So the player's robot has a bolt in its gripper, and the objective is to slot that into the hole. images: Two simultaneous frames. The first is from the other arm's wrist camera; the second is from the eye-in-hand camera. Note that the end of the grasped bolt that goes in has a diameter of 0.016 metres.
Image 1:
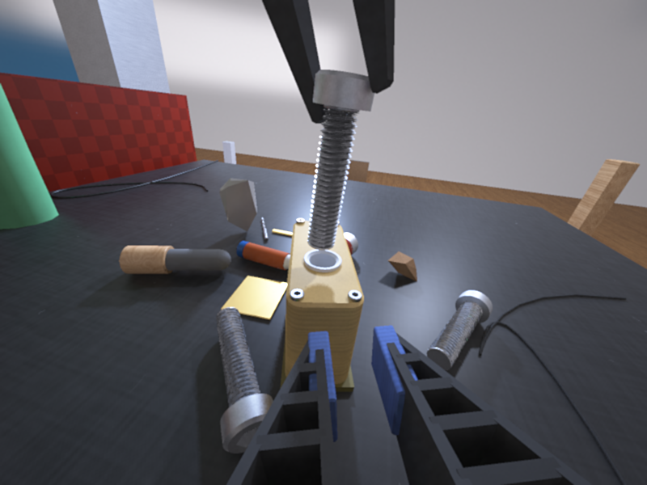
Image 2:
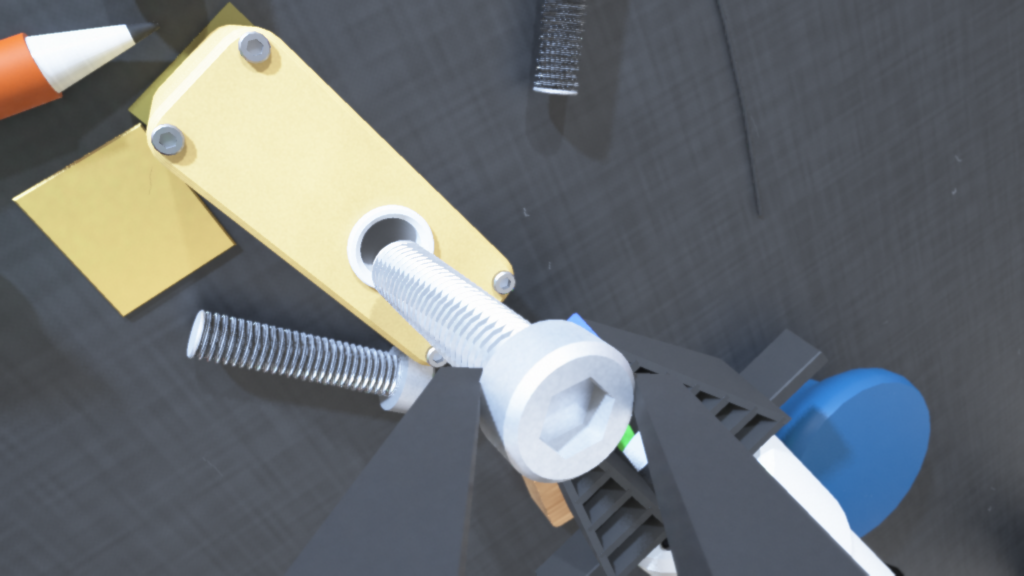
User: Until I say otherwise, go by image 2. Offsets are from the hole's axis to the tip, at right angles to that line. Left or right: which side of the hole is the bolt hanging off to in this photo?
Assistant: left

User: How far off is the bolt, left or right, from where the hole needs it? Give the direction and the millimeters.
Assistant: 1.0 mm left

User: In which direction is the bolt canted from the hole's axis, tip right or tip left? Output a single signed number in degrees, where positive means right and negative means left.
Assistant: -4

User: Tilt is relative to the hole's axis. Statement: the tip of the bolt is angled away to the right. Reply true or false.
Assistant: false

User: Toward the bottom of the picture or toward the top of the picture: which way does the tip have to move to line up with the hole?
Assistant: Up
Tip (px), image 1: (320, 243)
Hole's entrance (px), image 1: (322, 258)
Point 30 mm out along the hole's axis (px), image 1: (327, 211)
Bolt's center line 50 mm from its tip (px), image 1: (334, 152)
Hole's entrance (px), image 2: (392, 249)
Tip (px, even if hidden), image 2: (400, 270)
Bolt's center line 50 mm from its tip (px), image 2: (492, 346)
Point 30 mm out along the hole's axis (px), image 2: (428, 286)
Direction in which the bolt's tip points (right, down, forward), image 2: [-0.47, -0.31, 0.82]
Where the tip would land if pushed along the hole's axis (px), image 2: (389, 258)
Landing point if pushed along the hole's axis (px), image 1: (319, 259)

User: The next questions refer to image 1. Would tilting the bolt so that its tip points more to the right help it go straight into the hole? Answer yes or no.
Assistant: yes

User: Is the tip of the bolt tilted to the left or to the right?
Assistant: The tip is tilted to the left.
